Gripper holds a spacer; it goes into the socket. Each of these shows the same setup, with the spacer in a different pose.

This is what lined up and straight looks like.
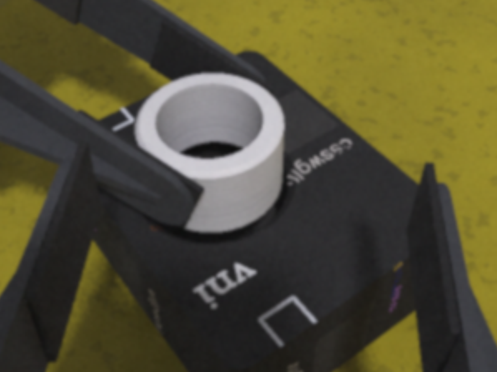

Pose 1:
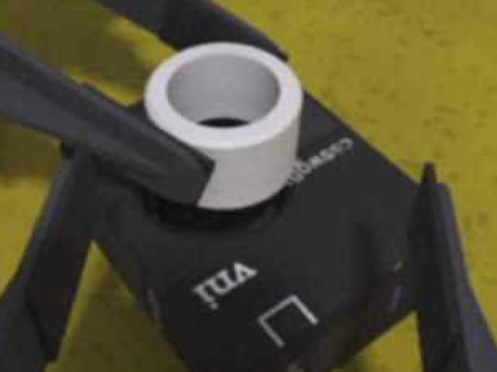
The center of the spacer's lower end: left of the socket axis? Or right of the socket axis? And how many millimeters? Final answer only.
right, 3 mm
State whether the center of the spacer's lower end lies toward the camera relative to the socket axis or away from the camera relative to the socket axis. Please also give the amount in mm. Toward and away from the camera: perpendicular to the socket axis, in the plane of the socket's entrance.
toward, 2 mm
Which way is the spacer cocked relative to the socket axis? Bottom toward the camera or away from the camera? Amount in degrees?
toward, 0.7°
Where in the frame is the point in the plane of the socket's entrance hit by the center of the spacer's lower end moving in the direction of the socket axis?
(225, 182)

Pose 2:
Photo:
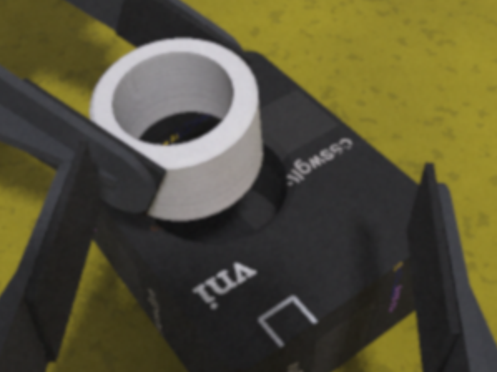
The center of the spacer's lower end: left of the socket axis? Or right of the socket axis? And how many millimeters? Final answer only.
left, 6 mm
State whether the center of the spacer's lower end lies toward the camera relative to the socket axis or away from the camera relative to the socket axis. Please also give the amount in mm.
toward, 8 mm
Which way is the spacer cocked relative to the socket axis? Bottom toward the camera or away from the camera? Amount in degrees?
away, 6.9°
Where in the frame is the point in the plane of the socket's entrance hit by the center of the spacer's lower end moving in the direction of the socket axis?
(191, 202)

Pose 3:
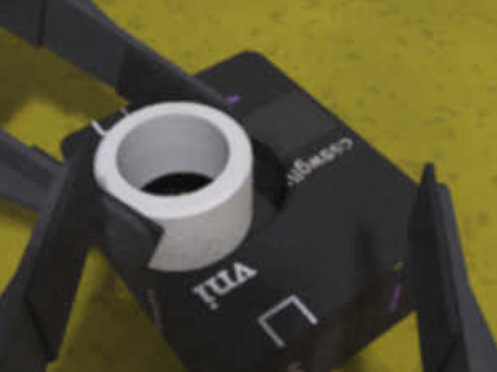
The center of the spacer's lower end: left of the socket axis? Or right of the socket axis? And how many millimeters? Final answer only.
left, 10 mm
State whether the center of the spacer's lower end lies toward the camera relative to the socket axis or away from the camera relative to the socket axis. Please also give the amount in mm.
toward, 11 mm
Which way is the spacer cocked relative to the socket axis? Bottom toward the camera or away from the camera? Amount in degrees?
0.0°
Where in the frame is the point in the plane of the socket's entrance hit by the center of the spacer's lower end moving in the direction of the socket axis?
(181, 214)

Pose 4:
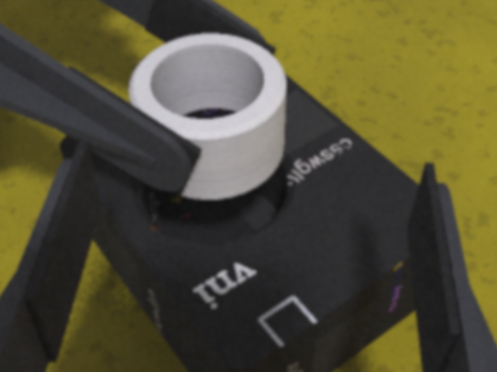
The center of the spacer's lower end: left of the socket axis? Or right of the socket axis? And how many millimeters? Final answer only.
0 mm
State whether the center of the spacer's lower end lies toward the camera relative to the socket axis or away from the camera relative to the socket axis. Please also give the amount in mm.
0 mm
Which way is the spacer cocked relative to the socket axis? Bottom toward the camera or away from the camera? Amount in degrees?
away, 0.1°
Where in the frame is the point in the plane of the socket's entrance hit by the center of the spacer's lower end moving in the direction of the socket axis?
(214, 176)

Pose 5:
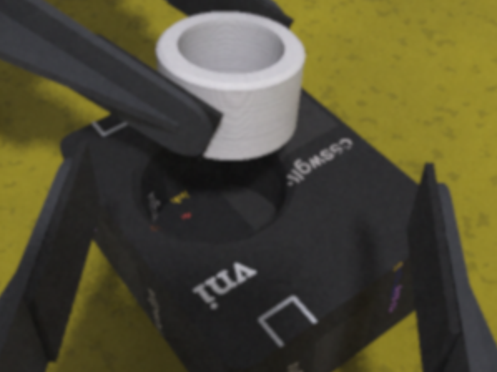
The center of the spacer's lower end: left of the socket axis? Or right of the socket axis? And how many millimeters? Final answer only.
right, 5 mm
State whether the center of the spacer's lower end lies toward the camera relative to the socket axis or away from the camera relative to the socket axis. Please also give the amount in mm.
away, 11 mm
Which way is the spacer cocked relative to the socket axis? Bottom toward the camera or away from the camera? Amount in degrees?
toward, 7.9°
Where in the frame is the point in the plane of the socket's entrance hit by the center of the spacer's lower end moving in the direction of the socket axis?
(229, 148)

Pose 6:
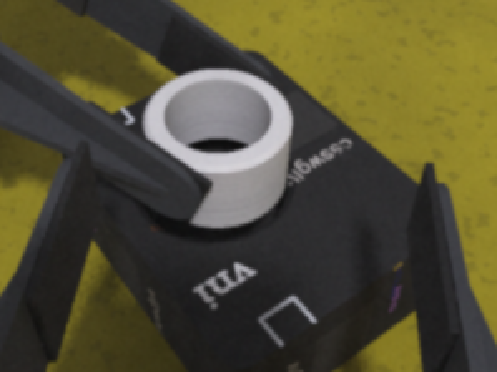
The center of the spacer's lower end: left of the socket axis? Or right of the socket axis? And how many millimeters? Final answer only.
right, 1 mm
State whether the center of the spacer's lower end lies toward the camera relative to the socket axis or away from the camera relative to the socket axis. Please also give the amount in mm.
away, 1 mm
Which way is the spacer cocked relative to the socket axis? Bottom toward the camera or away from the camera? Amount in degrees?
0.0°
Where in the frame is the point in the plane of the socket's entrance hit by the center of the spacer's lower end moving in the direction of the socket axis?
(218, 174)
